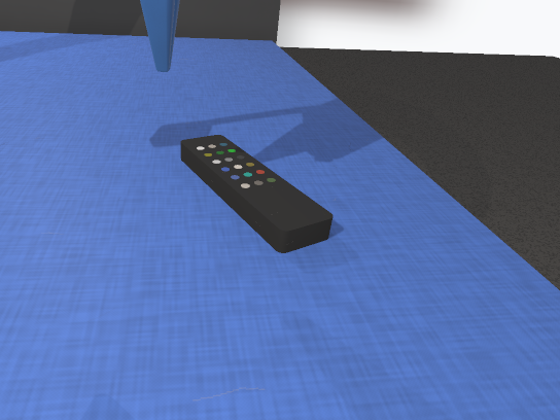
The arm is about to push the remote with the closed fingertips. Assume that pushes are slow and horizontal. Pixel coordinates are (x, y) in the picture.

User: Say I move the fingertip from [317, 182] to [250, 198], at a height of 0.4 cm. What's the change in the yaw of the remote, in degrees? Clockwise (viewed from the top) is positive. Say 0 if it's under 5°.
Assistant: 21

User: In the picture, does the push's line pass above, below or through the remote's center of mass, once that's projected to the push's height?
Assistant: Below it

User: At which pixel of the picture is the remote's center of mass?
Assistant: [244, 182]

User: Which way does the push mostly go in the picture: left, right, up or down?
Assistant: left
